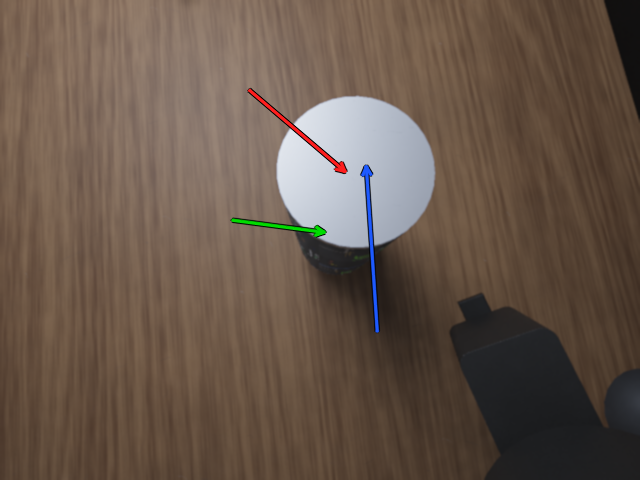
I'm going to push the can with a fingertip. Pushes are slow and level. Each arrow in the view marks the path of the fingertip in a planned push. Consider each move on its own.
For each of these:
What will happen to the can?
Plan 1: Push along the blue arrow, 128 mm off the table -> It starts to tip over.
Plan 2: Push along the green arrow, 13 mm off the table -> It slides along, and stays upright.
